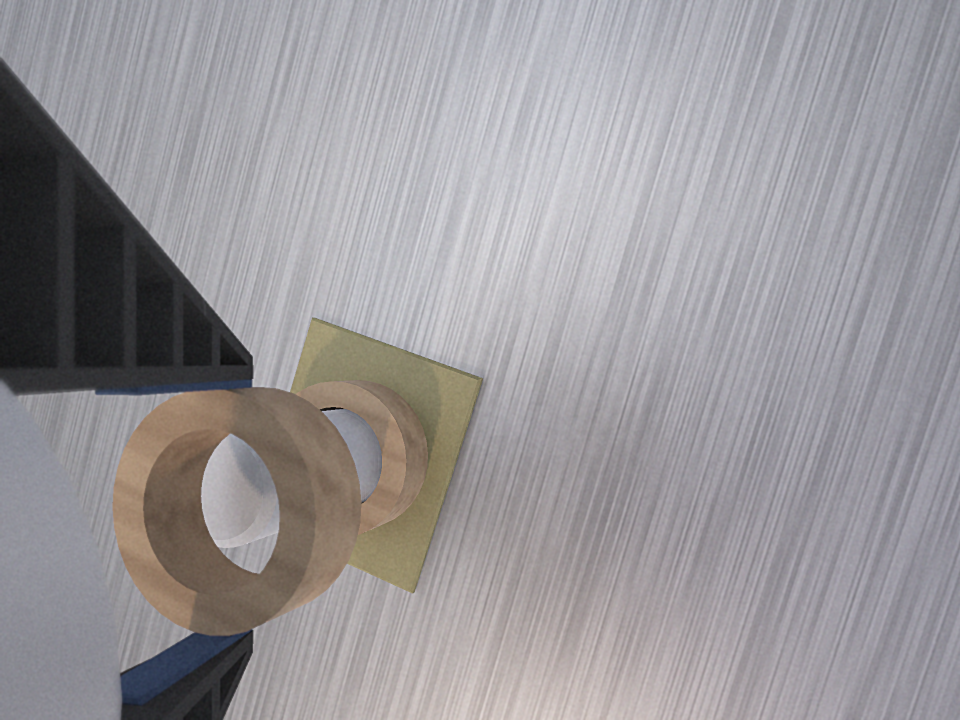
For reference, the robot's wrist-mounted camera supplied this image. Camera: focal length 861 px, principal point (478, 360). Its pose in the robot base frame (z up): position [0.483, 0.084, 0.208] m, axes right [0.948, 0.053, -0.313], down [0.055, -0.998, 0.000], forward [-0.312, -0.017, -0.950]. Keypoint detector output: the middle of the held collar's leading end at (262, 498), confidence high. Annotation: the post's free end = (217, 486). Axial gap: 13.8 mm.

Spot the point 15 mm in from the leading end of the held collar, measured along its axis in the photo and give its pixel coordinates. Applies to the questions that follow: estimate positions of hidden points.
(209, 511)
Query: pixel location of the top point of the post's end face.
(205, 435)
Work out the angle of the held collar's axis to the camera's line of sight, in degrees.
36 degrees
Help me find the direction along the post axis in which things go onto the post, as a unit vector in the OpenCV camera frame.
[0.31, 0.00, 0.95]
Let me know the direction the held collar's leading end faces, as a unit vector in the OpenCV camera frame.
[0.35, 0.01, 0.93]
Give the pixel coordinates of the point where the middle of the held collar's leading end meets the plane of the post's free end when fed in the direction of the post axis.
(301, 488)
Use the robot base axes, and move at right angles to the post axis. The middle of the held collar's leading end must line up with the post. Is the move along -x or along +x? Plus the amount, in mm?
-x, 19.3 mm
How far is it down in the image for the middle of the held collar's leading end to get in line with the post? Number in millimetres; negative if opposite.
-4.4
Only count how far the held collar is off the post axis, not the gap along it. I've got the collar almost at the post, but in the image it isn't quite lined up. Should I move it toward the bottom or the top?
top
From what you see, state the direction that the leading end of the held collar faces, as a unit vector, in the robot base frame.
[0.05, -0.01, -1.00]
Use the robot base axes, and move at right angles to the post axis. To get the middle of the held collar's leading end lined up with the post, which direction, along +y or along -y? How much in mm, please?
-y, 1.7 mm
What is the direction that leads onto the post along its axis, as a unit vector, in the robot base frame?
[0.00, 0.00, -1.00]
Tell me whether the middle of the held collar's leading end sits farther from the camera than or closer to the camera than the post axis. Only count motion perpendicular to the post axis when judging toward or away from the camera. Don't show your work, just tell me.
Closer
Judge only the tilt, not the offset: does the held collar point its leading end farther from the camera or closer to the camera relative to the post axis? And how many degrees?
Closer, 2 degrees
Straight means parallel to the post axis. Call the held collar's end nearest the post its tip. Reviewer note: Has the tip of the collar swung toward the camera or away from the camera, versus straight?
The tip has swung 2° toward the camera.
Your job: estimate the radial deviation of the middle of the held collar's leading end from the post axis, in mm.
19.4 mm
